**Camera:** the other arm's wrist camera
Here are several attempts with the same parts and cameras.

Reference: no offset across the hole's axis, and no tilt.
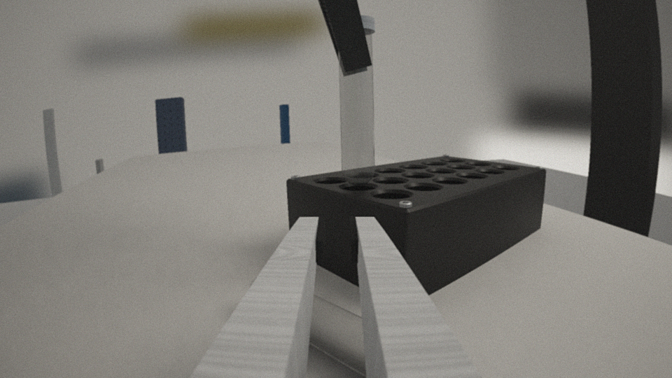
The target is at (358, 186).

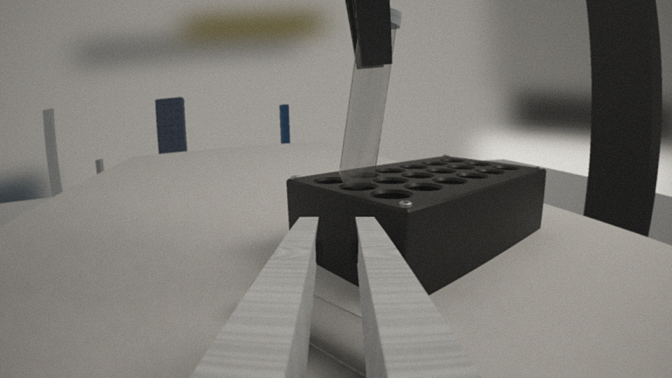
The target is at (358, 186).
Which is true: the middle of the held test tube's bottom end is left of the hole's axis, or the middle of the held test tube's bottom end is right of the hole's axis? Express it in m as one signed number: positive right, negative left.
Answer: -0.0021
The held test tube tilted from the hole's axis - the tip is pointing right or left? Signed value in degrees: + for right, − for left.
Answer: -9
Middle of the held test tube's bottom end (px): (354, 188)
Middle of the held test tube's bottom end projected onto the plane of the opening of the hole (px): (354, 192)

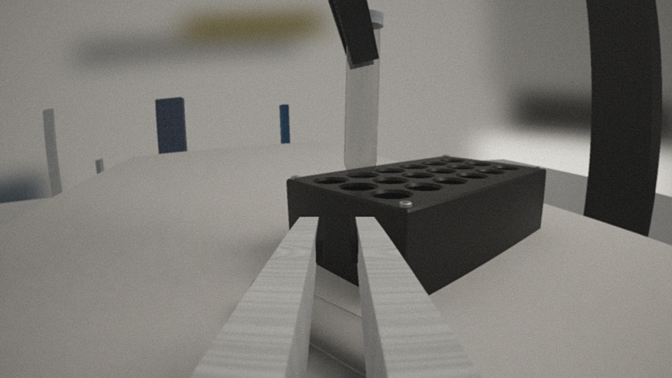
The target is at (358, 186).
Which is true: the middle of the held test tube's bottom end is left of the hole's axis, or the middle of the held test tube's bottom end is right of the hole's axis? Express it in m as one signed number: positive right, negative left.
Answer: 0.0008
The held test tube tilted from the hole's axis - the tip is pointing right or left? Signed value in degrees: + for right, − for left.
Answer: -3
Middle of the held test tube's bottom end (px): (359, 176)
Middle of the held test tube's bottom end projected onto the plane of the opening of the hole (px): (359, 185)

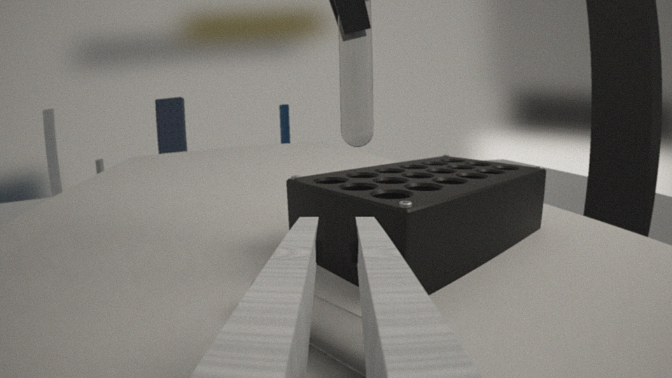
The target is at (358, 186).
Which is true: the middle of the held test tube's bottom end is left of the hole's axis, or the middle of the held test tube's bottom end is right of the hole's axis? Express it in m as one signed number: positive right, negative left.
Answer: -0.0002
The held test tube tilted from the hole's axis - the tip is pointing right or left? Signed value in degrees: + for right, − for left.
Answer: 0
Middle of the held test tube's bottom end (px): (357, 146)
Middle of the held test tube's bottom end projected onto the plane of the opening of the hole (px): (358, 184)
